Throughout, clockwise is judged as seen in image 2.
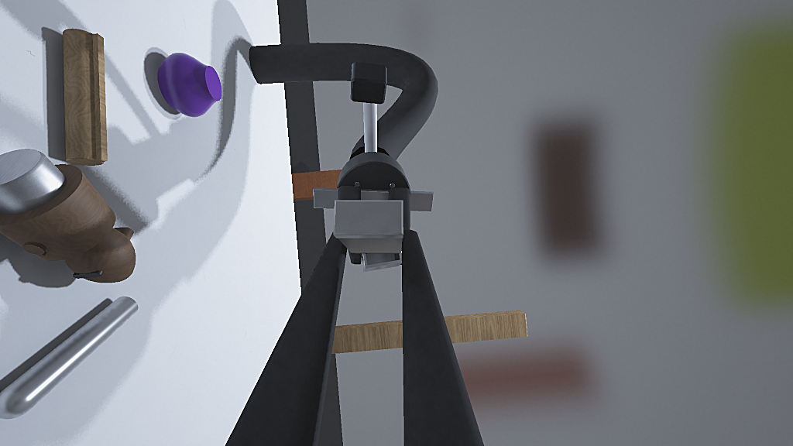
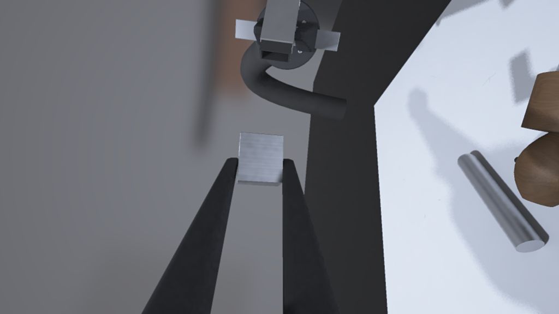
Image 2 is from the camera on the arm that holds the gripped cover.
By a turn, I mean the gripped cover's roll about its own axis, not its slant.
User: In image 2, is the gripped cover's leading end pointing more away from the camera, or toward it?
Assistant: away
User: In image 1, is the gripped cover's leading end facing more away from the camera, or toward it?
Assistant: toward
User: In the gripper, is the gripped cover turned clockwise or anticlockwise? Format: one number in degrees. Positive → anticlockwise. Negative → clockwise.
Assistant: -10
